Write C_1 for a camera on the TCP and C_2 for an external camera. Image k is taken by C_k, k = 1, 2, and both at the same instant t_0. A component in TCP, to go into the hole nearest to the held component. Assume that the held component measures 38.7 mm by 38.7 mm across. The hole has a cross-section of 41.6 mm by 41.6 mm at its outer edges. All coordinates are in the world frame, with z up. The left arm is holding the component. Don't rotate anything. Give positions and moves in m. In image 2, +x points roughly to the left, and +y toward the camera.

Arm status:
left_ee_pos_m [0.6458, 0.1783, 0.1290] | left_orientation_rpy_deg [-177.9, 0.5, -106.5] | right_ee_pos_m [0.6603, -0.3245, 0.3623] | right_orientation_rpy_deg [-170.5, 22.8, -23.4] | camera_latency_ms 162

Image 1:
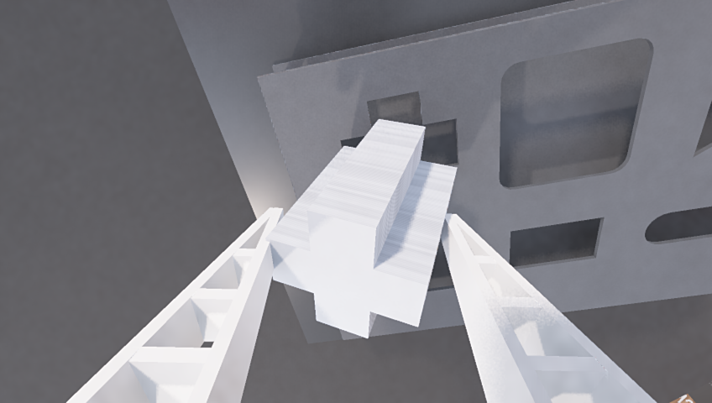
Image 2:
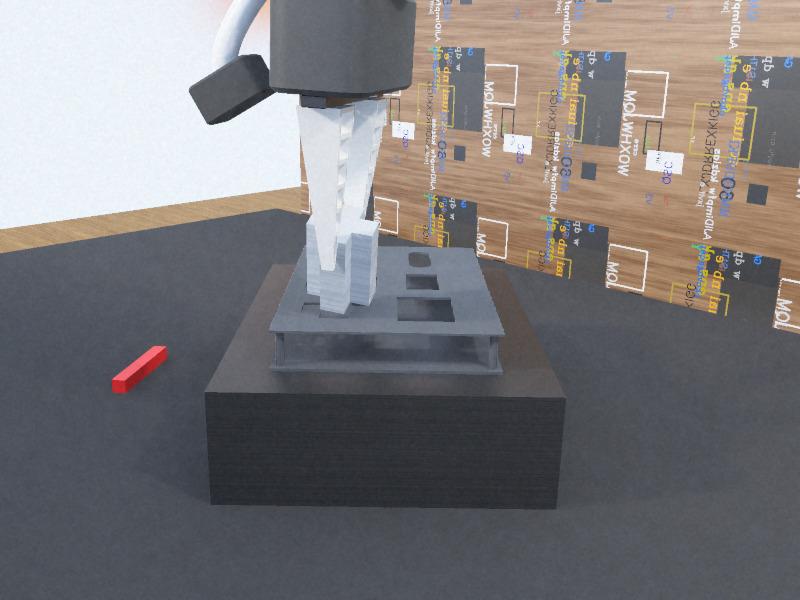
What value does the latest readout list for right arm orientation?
[-170.5, 22.8, -23.4]
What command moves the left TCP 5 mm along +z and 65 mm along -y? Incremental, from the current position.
[0.0000, -0.0650, 0.0050]
